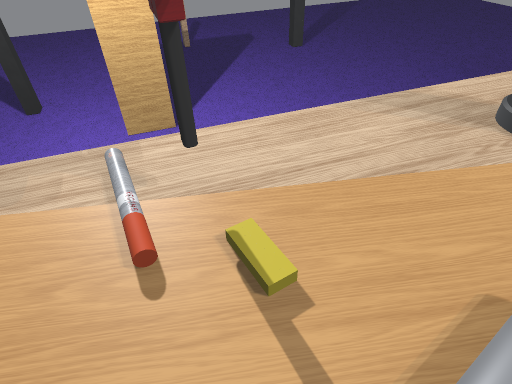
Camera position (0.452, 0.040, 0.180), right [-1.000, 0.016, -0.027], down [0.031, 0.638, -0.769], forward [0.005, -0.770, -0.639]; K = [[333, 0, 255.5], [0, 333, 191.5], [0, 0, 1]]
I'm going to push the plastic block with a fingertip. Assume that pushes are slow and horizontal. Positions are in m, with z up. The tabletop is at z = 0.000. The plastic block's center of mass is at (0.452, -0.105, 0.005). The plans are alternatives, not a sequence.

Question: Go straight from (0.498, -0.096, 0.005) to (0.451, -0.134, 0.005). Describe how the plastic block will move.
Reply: It slides, and turns clockwise by about 45° (seen from above).

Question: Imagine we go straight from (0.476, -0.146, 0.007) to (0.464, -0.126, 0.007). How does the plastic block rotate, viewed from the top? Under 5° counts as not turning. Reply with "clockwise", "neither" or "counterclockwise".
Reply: neither

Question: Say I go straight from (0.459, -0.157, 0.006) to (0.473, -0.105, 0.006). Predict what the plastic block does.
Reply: It slides, and turns counterclockwise by about 35° (seen from above).

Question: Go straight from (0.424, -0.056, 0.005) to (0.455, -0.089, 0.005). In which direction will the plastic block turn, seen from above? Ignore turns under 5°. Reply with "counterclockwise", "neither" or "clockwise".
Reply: clockwise

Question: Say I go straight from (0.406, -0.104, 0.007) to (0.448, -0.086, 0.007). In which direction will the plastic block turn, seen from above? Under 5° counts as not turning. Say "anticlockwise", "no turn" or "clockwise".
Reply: clockwise

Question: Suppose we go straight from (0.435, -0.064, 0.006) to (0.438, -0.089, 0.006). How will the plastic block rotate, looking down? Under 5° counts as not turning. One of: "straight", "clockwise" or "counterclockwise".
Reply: counterclockwise

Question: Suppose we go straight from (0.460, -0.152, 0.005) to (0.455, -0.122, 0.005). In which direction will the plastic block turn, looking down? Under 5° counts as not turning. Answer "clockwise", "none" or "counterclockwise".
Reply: none
